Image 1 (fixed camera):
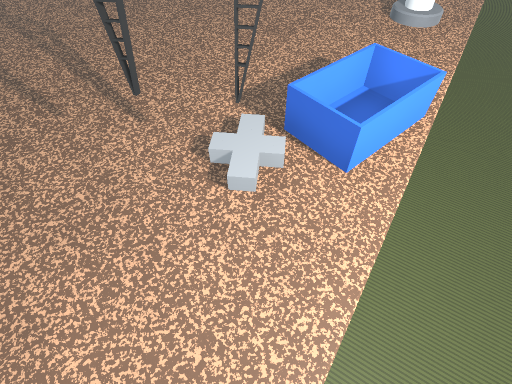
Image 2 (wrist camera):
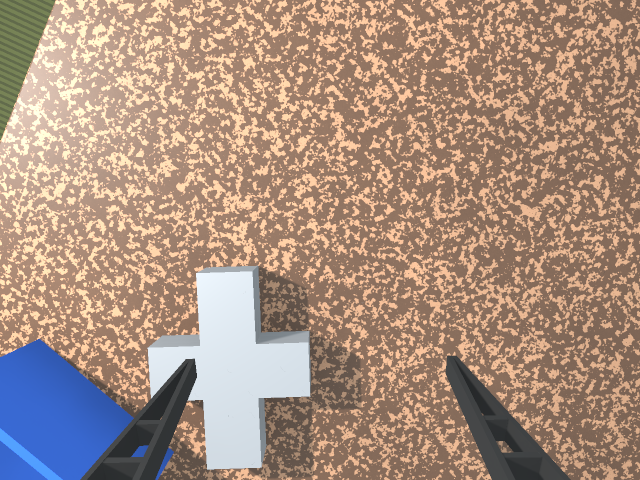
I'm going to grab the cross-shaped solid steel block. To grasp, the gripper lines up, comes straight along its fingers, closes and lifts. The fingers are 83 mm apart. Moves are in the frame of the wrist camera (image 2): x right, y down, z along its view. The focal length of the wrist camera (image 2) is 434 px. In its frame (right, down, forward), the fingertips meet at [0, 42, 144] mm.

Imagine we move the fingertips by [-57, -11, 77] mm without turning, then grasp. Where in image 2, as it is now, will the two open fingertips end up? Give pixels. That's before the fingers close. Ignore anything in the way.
[127, 300] and [290, 298]

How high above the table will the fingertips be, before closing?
9 mm

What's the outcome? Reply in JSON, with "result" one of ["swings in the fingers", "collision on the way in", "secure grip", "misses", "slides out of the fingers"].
{"result": "swings in the fingers"}

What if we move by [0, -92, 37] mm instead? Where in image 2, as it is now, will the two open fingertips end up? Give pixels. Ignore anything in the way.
[221, 119] and [420, 117]

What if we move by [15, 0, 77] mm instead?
[268, 323] and [431, 321]

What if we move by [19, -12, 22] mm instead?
[262, 320] and [480, 317]
